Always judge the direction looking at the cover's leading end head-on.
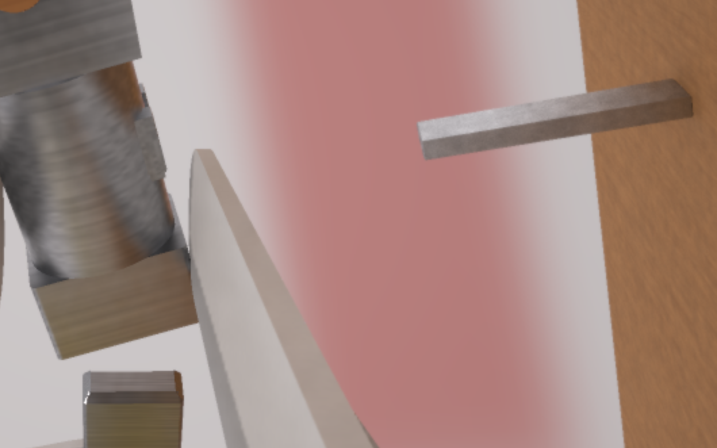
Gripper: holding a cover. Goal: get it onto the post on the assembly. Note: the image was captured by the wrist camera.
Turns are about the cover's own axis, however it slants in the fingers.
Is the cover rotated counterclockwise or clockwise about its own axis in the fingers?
Clockwise
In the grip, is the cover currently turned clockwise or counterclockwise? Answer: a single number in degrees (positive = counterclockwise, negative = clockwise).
-7
